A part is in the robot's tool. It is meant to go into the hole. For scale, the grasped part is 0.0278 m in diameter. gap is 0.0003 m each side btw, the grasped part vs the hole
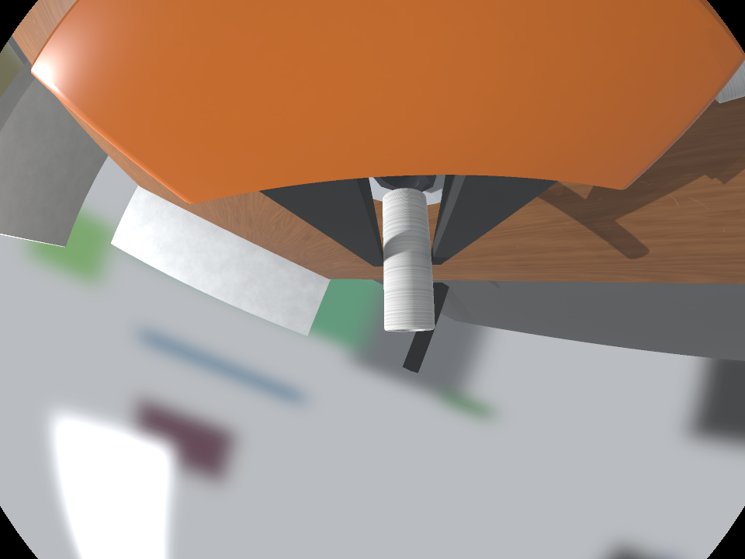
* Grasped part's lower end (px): (404, 199)
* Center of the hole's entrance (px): (397, 176)
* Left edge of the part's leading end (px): (382, 198)
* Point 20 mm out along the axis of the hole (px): (386, 201)
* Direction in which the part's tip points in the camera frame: [0.00, -0.97, 0.25]
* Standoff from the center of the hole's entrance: 11 mm
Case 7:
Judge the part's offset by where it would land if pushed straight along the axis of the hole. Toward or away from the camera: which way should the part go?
Toward the camera
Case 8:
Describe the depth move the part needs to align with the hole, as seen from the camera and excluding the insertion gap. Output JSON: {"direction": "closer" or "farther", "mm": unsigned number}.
{"direction": "closer", "mm": 6}
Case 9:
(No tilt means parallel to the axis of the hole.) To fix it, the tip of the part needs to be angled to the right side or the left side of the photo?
It needs to be angled to the right side.
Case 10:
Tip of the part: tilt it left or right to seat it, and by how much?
Right by 21°
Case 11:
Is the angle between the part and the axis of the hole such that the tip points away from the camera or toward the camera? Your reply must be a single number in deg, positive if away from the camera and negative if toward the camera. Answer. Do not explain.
6
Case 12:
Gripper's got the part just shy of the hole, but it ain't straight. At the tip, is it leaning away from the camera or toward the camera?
Away
